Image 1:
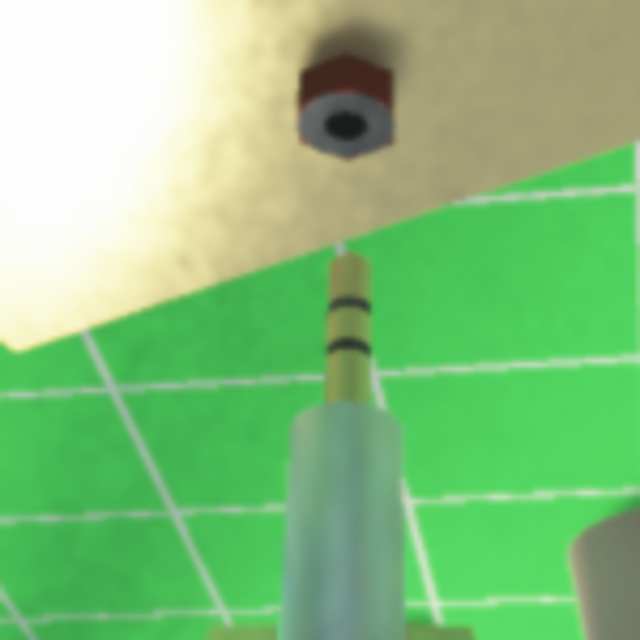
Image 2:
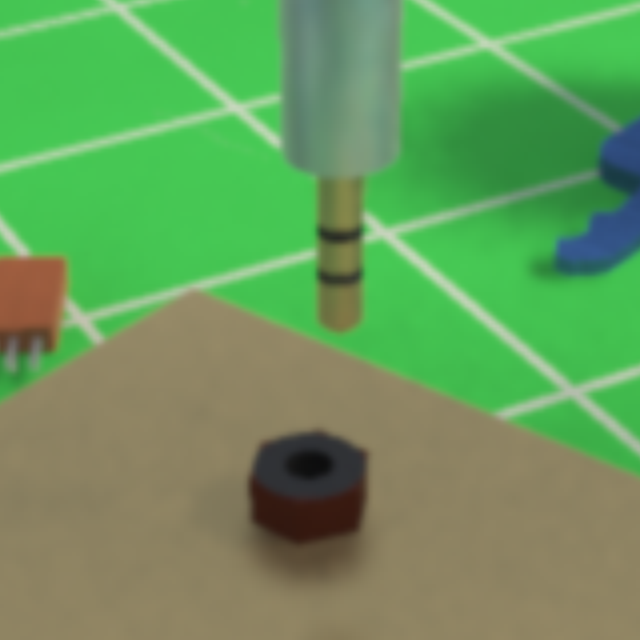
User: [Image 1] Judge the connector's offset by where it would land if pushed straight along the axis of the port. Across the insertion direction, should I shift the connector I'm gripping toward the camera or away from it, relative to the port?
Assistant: I should shift it toward the camera.
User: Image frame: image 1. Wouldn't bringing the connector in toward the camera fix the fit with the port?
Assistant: Yes
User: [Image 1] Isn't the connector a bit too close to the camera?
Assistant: No
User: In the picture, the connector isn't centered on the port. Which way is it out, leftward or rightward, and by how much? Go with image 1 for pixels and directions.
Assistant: Rightward, 0.7 mm
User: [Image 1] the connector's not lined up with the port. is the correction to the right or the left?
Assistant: to the left
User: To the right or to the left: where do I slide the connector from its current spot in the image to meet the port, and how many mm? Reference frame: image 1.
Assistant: To the left, 0.7 mm
